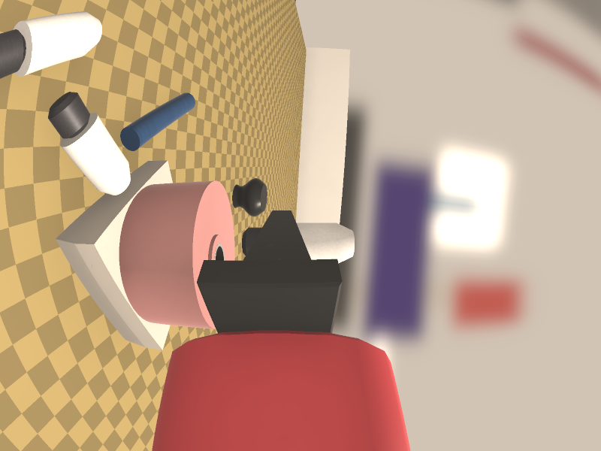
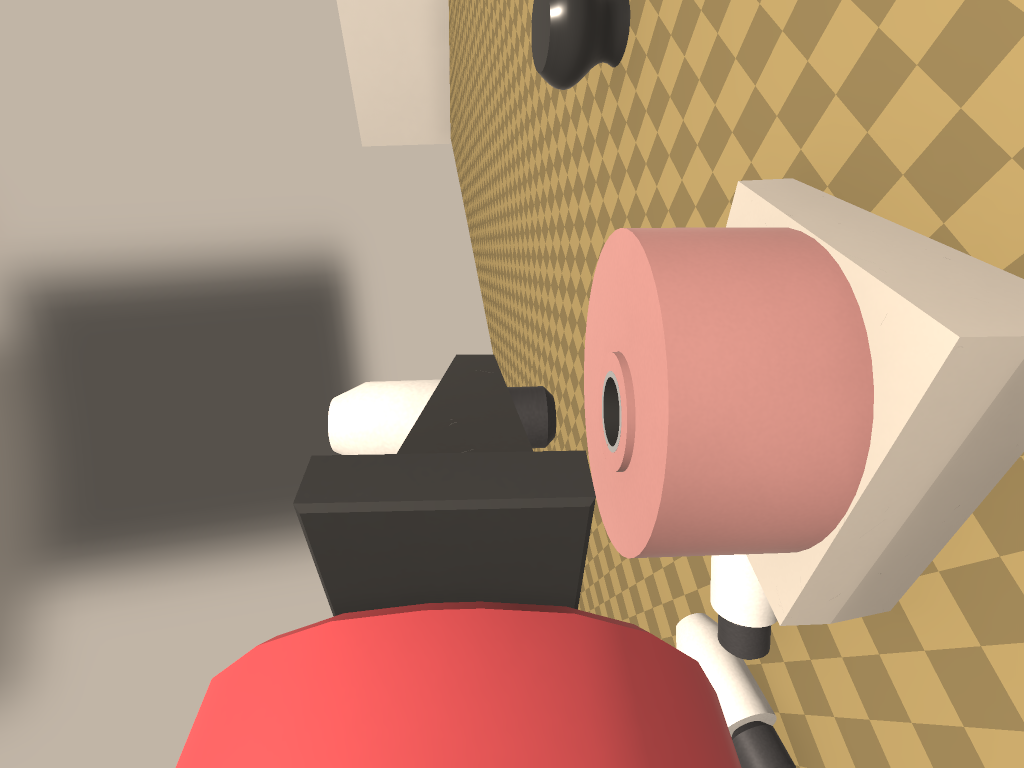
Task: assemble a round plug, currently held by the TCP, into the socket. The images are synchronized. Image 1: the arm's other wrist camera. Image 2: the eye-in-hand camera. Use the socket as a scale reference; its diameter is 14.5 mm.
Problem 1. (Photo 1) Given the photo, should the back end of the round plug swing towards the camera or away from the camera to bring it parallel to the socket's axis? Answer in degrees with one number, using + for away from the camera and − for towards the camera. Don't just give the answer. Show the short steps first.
If it were straight, the round plug would be seen about 80° from end-on
It's seen about 78° from end-on
Its back end leans 80 - 78 = 2° towards the camera, so its leading end points away from the camera
Answer: +2
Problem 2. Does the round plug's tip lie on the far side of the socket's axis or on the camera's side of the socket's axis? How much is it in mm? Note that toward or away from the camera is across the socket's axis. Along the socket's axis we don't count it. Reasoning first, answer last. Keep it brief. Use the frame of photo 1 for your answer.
Photo 1: leading end at (244, 242), socket at (219, 262)
Photo 2: leading end at (553, 416), socket at (611, 411)
Let g be the gap along the axis, d the offset away from photo 1's camera, and s the offset downward in photo 1
s ≈ -8.7 mm
In photo 1 it looks 10.7 mm out along the axis: 0.96 g + 0.27 d + 0.01 s = 10.7
In photo 2 it looks 0.8 mm across the axis (down is positive): -0.99 d - 0.14 s = 0.8
Solving: g = 11.1 mm, d = 0.4 mm
Answer: 0.4 mm to the far side
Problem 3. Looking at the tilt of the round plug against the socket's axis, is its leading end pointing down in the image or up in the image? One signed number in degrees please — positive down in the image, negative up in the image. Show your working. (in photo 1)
Leading end at (244, 242)
30 mm back along its center line: (311, 243)
If it were straight, that would be at (311, 242)
The difference has a component of 1.2 px down in the image
At about 2.28 px/mm, that's 1.2 / 2.28 = 0.5 mm
Its back end leans asin(0.5 / 30) = 1° that way, so its leading end points up in the image
Answer: -1
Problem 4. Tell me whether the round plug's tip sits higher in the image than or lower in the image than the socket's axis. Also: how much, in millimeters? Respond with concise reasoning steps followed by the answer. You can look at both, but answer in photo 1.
Leading end at (244, 242), socket at (219, 262)
Gap along the axis ≈ 11.1 mm
Pushed straight in, it lands at (220, 242)
Its miss has a component of 19.4 px up in the image
Scale that way ≈ 2.23 px/mm
Offset = 19.4 / 2.23 = 8.7 mm
Answer: 8.7 mm higher
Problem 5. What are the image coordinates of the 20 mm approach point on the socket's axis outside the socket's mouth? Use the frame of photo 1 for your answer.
(263, 262)
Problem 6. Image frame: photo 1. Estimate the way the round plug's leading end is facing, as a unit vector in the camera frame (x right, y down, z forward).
[-1.00, -0.01, -0.01]
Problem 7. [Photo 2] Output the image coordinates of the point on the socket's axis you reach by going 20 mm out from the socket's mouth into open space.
(515, 413)
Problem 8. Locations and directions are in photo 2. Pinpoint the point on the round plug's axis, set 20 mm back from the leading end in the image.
(463, 419)
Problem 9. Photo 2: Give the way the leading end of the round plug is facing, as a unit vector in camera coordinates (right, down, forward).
[1.00, -0.03, 0.07]
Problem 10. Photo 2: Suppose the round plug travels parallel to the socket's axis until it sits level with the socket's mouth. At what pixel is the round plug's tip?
(602, 415)
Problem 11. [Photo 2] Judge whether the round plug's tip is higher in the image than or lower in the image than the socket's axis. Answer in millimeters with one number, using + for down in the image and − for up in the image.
+0.8
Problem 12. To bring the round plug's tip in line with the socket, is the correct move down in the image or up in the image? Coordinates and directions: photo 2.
Up
